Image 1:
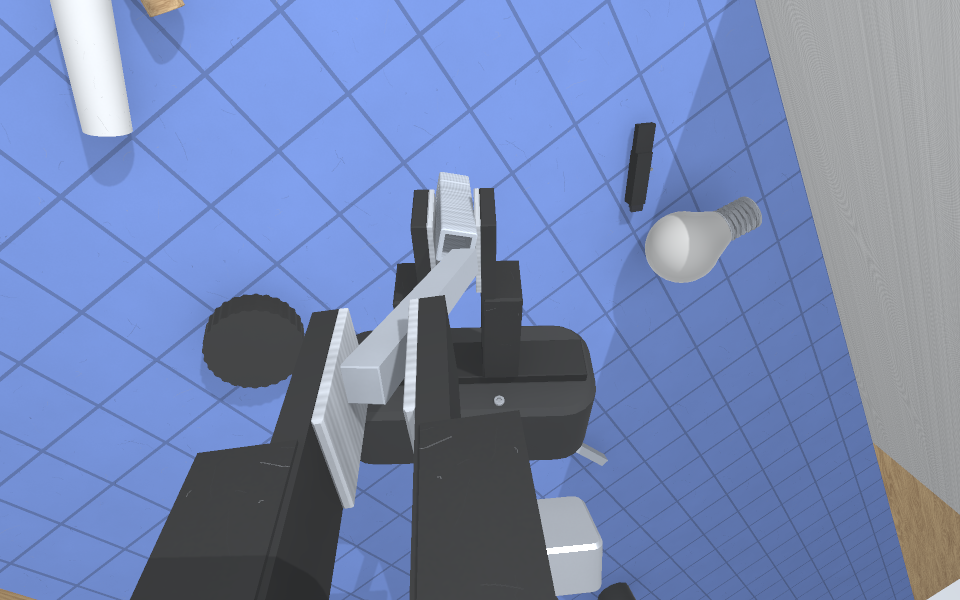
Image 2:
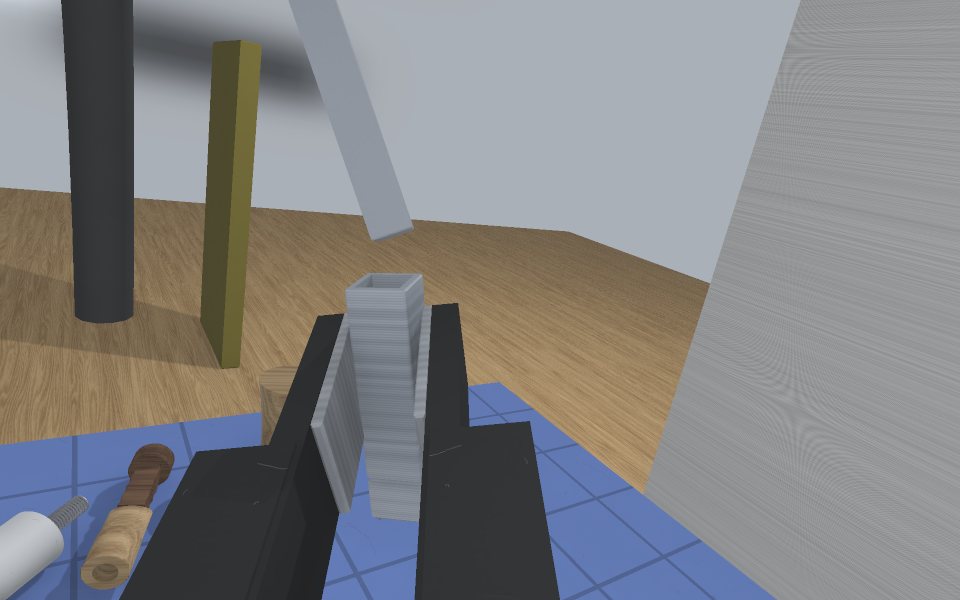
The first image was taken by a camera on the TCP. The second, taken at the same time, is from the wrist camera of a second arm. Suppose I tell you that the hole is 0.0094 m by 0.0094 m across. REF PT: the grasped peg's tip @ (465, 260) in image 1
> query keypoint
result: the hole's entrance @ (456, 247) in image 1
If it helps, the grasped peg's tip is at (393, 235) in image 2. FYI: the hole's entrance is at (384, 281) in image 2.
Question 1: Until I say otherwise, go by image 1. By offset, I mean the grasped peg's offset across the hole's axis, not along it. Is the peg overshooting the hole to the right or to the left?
right
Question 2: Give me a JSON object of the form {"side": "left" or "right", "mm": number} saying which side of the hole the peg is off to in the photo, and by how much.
{"side": "right", "mm": 3}
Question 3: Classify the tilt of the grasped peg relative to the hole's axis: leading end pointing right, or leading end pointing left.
Right
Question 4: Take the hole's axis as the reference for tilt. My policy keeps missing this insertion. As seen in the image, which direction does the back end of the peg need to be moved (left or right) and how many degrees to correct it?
Right, 15 degrees
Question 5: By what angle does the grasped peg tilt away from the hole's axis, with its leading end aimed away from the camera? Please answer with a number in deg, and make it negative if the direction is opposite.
14
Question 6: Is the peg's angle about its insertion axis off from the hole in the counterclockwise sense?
Yes.
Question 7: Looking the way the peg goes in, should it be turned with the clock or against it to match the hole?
With it
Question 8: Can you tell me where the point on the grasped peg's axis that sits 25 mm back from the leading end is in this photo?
(445, 284)
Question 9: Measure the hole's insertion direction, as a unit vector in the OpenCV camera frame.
[-0.07, -0.55, 0.83]
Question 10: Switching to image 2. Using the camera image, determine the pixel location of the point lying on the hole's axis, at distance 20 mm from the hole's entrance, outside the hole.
(375, 181)
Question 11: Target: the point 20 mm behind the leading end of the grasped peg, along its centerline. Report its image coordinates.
(360, 138)
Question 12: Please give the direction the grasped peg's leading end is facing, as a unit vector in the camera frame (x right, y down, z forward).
[0.31, 0.95, 0.08]
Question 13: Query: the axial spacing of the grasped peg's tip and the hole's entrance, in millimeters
9
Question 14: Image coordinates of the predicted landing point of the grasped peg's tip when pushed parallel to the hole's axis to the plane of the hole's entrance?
(397, 280)
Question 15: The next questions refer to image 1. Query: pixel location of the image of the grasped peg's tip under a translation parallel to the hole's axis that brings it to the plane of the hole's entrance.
(464, 247)
